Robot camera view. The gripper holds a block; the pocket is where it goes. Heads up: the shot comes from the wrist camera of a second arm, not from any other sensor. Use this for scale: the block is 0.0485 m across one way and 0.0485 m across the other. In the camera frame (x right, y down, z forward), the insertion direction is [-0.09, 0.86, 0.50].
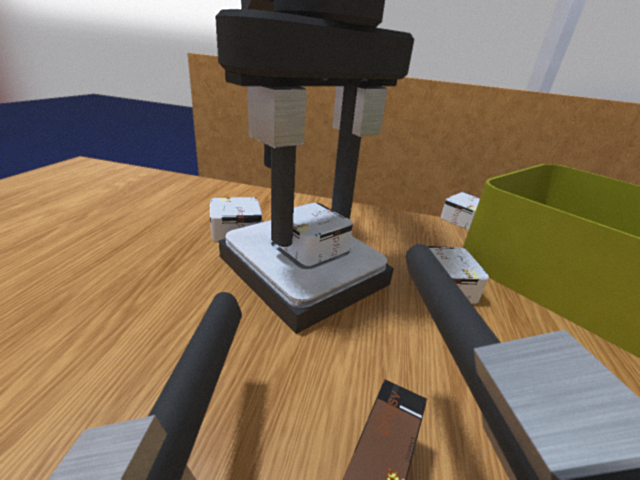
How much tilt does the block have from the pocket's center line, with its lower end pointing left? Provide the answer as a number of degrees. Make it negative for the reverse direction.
0

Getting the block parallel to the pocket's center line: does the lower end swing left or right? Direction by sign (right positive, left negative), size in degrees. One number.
0

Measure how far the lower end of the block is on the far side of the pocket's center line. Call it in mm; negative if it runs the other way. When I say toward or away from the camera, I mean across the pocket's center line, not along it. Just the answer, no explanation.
-1.5

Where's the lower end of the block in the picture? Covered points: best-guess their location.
(311, 245)

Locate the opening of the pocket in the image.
(310, 246)

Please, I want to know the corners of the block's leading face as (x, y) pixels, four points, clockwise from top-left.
(272, 241), (315, 228), (350, 250), (306, 267)

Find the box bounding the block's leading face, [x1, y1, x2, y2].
[272, 228, 350, 267]

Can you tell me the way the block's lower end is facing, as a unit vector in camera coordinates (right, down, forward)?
[-0.09, 0.86, 0.50]

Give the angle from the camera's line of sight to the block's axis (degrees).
60

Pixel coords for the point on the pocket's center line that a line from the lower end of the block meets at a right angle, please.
(310, 244)

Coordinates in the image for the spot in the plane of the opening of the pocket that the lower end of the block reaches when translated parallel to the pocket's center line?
(311, 247)

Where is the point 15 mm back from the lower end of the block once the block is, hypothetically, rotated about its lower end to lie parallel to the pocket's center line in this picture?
(312, 230)
